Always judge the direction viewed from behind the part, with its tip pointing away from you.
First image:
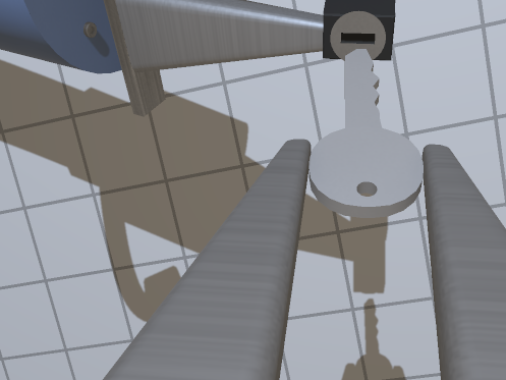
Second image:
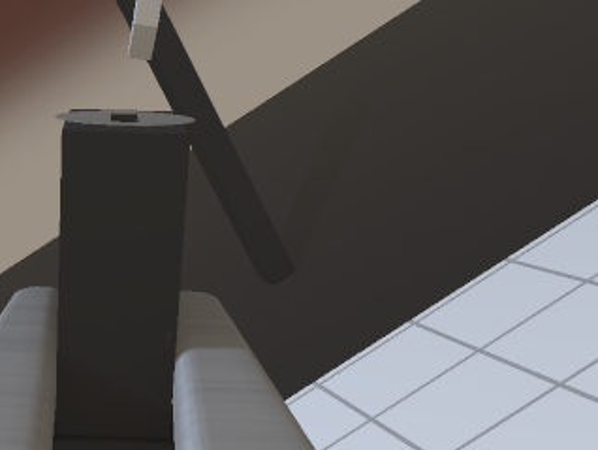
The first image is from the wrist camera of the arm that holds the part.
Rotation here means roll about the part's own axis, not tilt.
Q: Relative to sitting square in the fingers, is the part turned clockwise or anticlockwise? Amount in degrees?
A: 0°
